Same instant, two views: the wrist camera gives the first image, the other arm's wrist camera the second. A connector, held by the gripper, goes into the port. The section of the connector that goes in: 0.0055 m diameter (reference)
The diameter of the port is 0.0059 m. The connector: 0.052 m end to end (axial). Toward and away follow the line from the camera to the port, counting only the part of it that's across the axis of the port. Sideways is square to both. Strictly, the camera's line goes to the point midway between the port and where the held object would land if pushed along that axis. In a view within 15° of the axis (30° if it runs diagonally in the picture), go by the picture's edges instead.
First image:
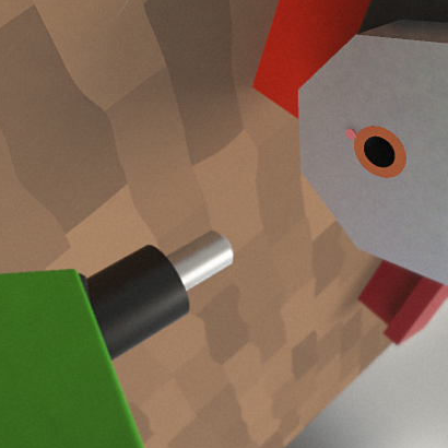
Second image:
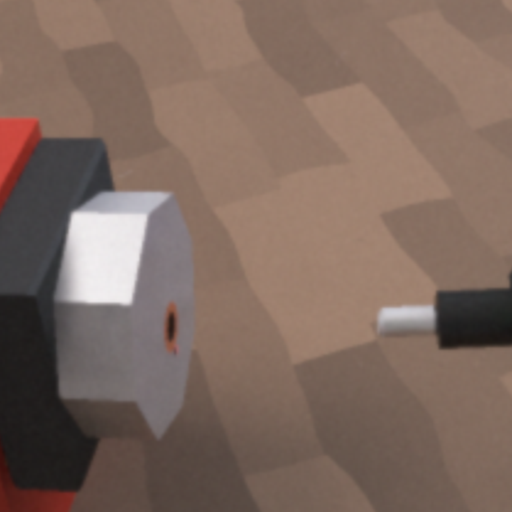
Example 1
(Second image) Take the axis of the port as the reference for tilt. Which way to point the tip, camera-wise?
Away from the camera.

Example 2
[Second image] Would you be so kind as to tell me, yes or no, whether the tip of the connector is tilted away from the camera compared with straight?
No

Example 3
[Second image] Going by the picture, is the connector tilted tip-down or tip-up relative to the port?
tip-down

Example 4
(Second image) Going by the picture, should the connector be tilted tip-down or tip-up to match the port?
tip-up

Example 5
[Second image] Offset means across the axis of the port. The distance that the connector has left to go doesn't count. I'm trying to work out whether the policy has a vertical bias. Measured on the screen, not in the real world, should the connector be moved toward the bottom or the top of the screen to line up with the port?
Bottom

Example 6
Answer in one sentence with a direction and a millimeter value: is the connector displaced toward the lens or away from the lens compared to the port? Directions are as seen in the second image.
It is displaced 1.1 mm away from the lens.
